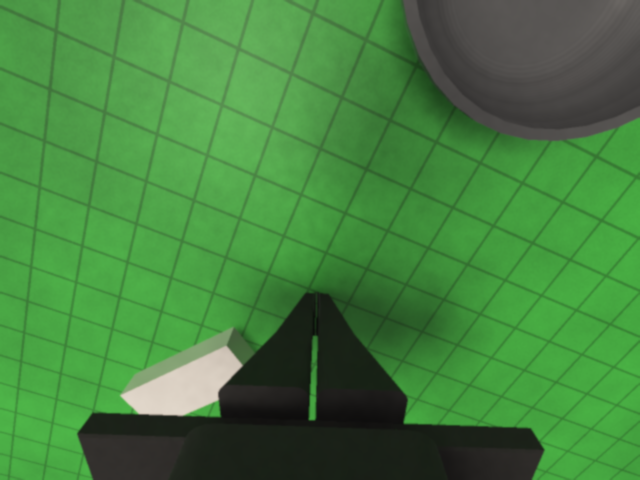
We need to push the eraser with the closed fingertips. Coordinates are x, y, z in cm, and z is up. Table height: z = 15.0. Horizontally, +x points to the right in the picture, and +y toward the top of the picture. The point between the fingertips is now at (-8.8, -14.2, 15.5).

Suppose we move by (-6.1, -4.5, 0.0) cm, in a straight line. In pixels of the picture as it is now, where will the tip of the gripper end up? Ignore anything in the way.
(184, 382)

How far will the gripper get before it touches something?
About 3.3 cm

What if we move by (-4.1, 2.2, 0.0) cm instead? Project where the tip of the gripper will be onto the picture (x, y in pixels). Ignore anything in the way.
(209, 252)

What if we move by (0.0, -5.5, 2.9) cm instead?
(315, 461)

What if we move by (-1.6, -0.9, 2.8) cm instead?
(267, 366)

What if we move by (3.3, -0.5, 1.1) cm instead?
(400, 327)

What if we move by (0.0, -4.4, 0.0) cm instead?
(316, 383)
